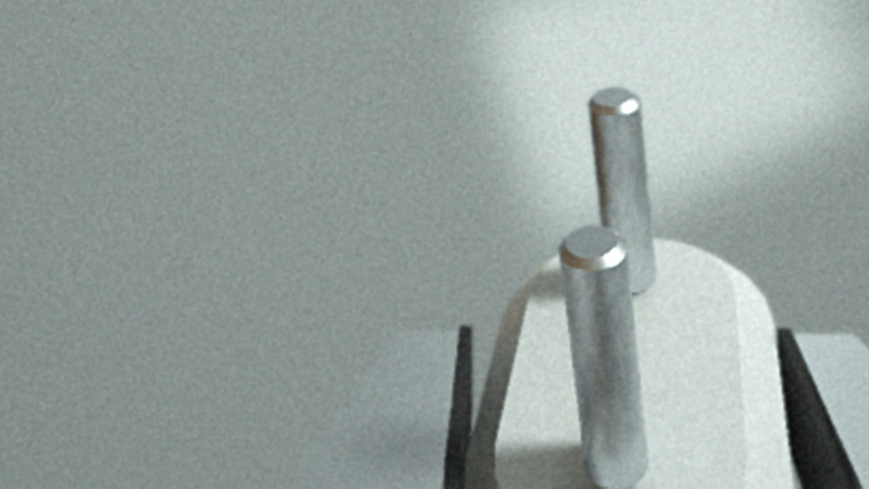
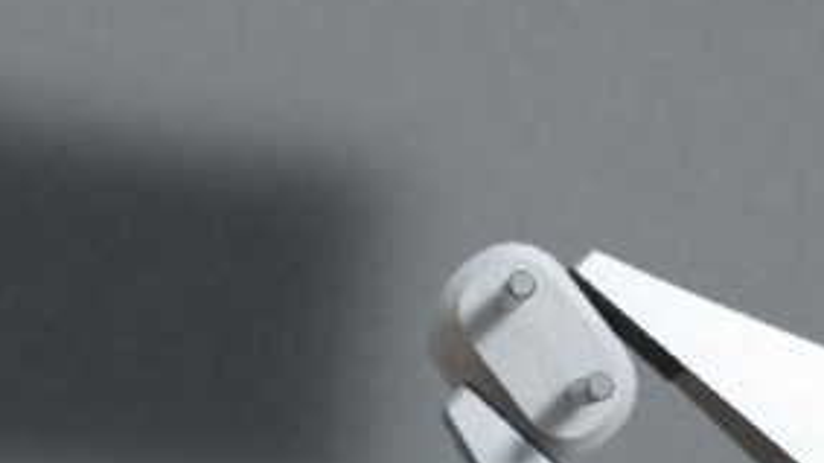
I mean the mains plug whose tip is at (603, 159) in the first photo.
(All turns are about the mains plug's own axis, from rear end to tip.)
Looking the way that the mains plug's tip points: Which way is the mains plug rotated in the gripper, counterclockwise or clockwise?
Counterclockwise
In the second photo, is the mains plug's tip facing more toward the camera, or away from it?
Toward
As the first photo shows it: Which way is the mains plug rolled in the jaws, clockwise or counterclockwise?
Clockwise
